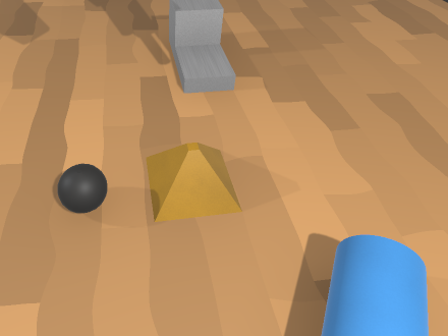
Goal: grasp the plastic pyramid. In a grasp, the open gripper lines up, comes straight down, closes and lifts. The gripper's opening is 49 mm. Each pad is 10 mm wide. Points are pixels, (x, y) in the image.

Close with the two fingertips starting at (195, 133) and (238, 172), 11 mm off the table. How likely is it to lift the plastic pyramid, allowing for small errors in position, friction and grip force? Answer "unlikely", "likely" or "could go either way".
unlikely
